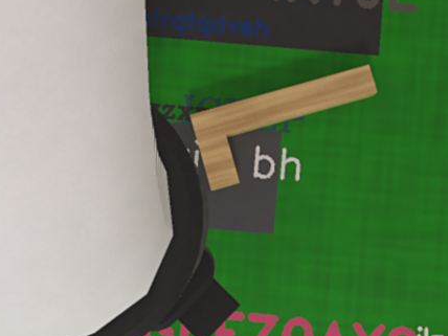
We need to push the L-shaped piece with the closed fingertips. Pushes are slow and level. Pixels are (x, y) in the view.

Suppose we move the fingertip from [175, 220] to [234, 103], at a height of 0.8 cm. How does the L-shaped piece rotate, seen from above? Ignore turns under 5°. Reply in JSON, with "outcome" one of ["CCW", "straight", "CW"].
{"outcome": "CW"}

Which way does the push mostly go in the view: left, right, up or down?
up
